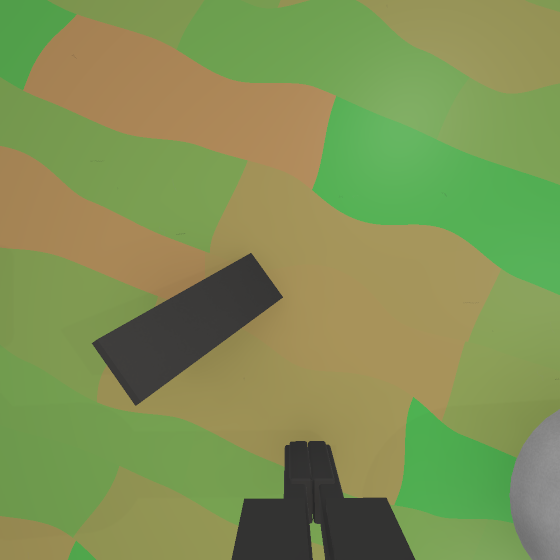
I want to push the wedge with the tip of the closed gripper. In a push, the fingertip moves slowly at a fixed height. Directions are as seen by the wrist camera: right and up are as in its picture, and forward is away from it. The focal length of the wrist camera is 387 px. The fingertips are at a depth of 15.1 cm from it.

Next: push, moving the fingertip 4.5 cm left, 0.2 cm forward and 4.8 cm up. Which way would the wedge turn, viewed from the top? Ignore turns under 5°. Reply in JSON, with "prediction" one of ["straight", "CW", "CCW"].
{"prediction": "CW"}

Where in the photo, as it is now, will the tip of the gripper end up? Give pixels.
[193, 335]
